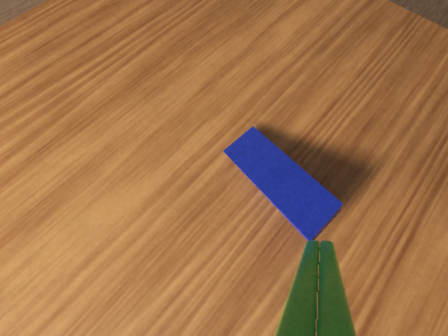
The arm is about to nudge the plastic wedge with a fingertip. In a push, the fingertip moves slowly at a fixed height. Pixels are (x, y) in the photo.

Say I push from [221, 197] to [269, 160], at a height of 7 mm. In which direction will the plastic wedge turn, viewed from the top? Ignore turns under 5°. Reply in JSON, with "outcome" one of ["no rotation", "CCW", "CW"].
{"outcome": "CW"}
